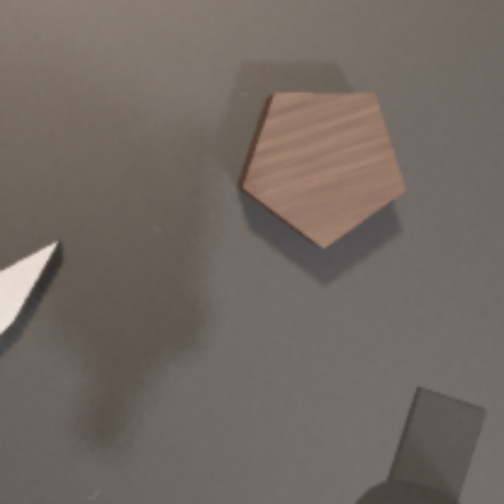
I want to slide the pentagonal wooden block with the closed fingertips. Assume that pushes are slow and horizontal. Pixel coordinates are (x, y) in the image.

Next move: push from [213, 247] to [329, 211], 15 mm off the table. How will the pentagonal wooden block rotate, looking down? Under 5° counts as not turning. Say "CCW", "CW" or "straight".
CCW
